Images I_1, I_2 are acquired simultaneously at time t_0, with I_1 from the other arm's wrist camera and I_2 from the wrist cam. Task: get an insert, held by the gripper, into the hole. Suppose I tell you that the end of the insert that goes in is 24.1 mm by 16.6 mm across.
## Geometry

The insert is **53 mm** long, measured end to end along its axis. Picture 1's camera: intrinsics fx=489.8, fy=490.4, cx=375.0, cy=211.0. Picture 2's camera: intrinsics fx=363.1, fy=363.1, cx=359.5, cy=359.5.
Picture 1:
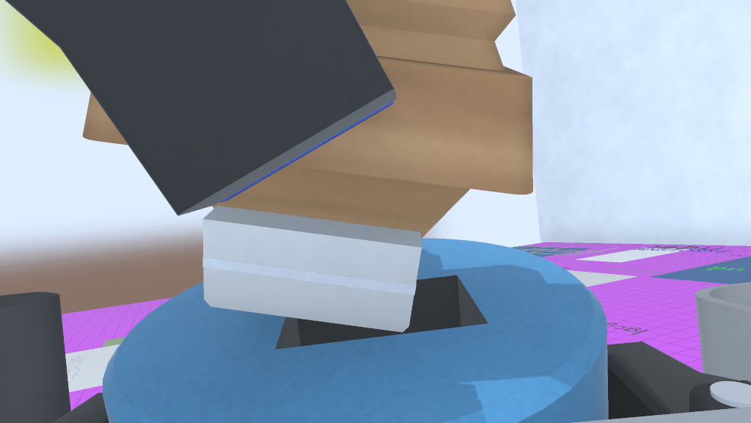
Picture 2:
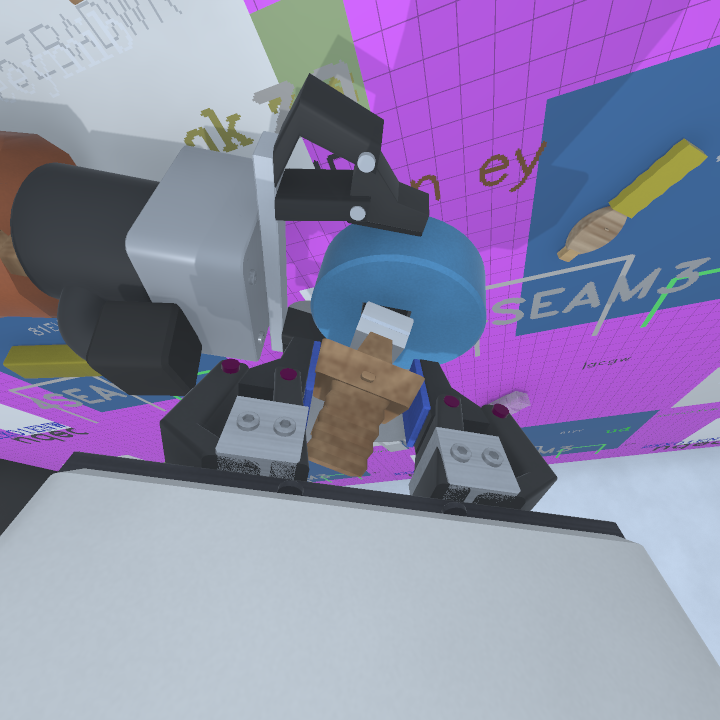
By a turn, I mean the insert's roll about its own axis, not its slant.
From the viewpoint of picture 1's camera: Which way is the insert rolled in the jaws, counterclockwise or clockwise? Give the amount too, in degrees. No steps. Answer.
Counterclockwise, 2°
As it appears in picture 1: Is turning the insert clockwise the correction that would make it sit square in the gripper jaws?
Yes
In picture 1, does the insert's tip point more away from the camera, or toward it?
Away
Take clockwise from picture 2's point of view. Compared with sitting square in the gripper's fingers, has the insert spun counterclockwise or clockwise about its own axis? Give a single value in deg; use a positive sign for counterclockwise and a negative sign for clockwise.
2
